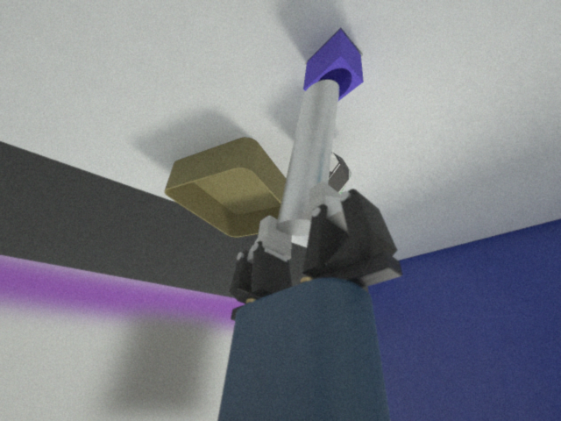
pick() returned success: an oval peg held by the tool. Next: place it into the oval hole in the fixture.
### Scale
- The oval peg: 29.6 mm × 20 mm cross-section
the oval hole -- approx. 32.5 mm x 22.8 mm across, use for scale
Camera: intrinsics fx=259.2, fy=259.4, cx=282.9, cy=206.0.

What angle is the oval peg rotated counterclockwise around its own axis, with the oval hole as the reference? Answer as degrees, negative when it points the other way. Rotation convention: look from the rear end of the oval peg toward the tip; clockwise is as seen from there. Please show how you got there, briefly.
Across its tip, its midline runs from (310, 86) to (329, 104)
Matched to the oval hole, that would run from (310, 86) to (329, 104)
So it's rolled about 0°
Answer: 0
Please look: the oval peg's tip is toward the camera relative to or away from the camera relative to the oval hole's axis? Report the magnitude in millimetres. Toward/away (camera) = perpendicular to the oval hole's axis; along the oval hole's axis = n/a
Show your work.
Tip at (320, 95), oval hole at (332, 85)
Gap along the axis ≈ 25.9 mm
Pushed straight in, it lands at (321, 75)
Its miss has a component of 11.0 px toward the camera
Scale that way ≈ 1.25 px/mm
Offset = 11.0 / 1.25 = 8.8 mm
Answer: 8.8 mm toward
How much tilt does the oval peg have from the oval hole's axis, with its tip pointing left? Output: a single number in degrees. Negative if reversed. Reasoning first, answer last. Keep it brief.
Tip at (320, 95)
50 mm back along its center line: (311, 151)
If it were straight, that would be at (317, 144)
The difference has a component of 6.3 px left
At about 1.65 px/mm, that's 6.3 / 1.65 = 3.8 mm
Its rear end leans asin(3.8 / 50) = 4° that way, so its tip points right
Answer: -4
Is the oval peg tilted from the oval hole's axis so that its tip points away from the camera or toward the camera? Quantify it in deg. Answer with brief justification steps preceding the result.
Tip at (320, 95)
50 mm back along its center line: (311, 151)
If it were straight, that would be at (317, 144)
The difference has a component of 7.8 px away from the camera
At about 1.23 px/mm, that's 7.8 / 1.23 = 6.3 mm
Its rear end leans asin(6.3 / 50) = 7° that way, so its tip points toward the camera
Answer: 7° toward
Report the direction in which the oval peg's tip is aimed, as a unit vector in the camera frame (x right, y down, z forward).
[0.18, -0.88, 0.43]
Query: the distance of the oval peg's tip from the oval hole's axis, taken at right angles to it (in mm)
12.3
